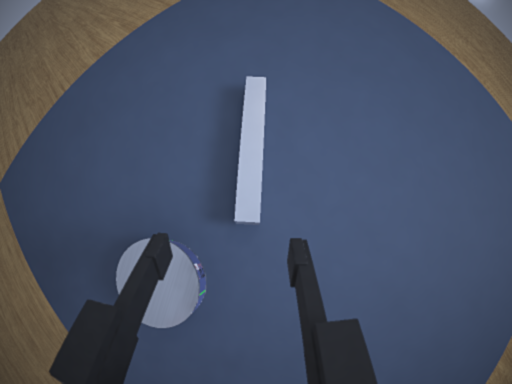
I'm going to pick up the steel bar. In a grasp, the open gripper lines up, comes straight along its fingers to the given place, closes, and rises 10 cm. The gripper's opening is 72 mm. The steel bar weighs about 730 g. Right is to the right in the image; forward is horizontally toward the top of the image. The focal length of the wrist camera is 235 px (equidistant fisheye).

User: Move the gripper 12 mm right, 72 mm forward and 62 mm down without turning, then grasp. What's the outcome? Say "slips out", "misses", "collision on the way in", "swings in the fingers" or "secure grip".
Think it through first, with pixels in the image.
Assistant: Open fingertips: [211, 167] and [289, 169]
Their height above the table: 35 mm
Way in: clear.
Between the pads: nothing. They close 7 mm short of it.
Answer: misses

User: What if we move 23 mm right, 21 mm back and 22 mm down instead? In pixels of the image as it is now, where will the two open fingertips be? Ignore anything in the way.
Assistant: [211, 277] and [315, 278]

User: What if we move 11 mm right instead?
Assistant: [187, 245] and [306, 249]

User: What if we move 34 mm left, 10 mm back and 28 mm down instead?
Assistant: [143, 256] and [235, 263]

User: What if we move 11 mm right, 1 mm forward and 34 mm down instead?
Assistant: [199, 245] and [295, 247]
